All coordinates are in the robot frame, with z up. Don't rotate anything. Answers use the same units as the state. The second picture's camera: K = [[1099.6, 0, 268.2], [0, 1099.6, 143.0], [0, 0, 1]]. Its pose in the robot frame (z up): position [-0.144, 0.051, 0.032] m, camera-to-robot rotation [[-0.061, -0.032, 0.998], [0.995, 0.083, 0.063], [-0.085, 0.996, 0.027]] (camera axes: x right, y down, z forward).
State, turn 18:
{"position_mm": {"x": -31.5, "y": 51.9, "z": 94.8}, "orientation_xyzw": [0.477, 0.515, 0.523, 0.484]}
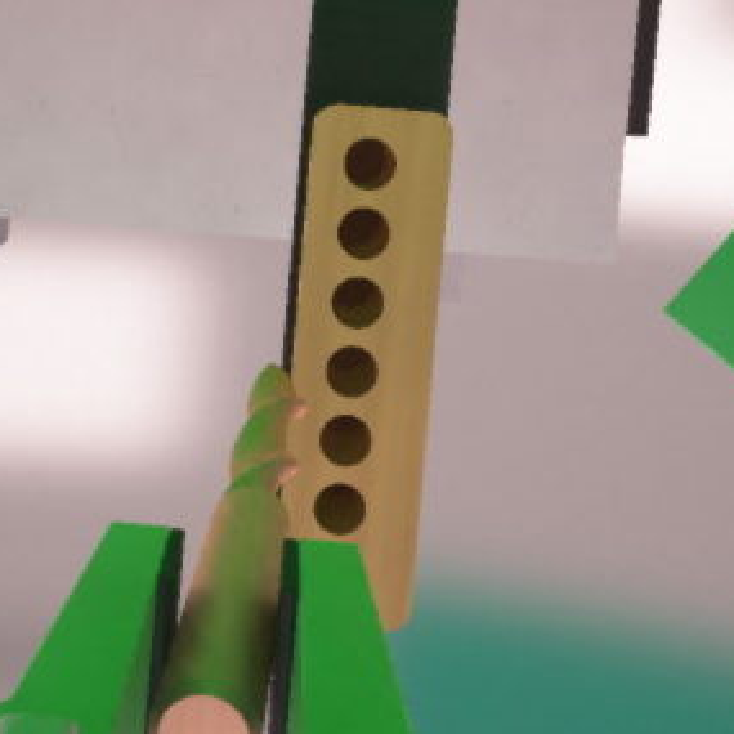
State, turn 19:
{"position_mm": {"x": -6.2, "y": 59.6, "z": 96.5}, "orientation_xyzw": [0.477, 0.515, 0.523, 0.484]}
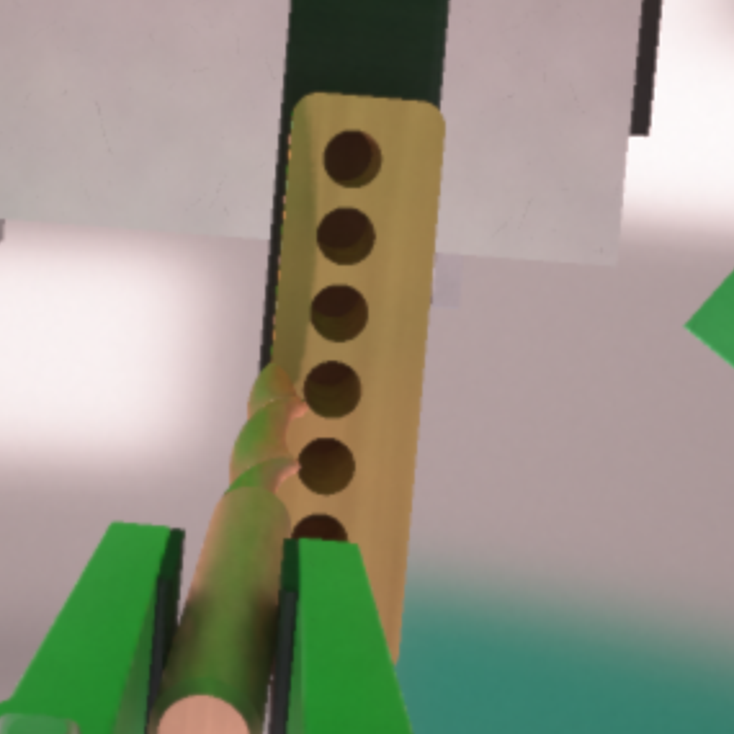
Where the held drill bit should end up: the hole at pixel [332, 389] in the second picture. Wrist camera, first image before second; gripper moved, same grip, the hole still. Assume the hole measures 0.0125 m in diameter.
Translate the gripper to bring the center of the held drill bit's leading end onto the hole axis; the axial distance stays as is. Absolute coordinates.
{"x": -7.0, "y": 70.4, "z": 96.4}
